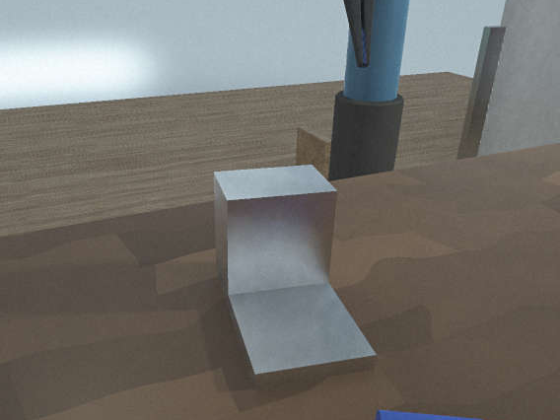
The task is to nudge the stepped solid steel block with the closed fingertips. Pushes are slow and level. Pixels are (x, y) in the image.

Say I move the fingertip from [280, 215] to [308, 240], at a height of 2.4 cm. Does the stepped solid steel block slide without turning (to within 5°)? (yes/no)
no
